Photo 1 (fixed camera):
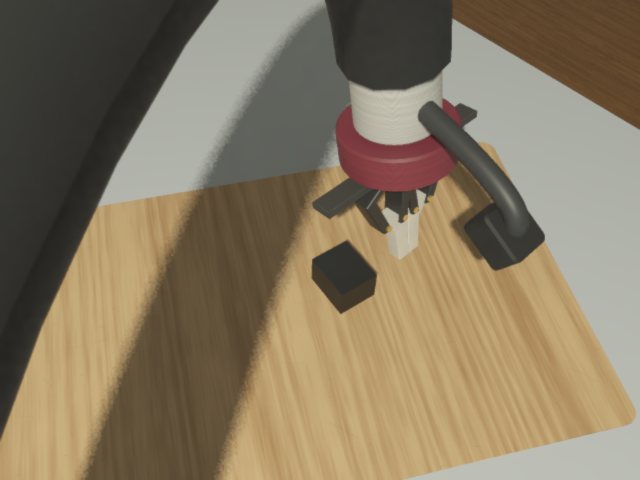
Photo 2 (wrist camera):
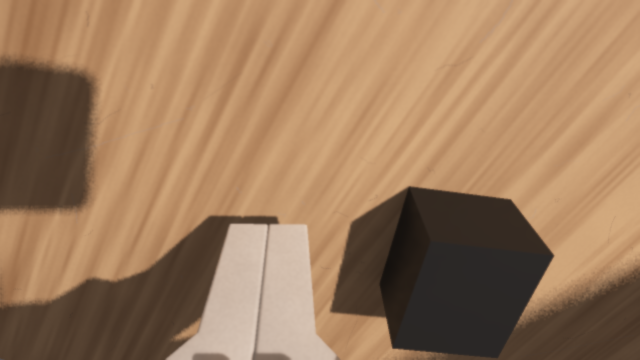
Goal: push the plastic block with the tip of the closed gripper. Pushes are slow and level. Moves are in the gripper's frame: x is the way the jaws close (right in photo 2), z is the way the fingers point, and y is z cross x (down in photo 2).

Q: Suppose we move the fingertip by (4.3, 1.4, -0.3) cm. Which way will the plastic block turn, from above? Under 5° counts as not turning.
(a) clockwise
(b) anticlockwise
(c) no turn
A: b

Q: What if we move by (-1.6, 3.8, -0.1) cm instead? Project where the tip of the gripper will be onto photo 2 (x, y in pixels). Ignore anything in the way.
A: (225, 321)

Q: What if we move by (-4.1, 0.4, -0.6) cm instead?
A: (102, 266)
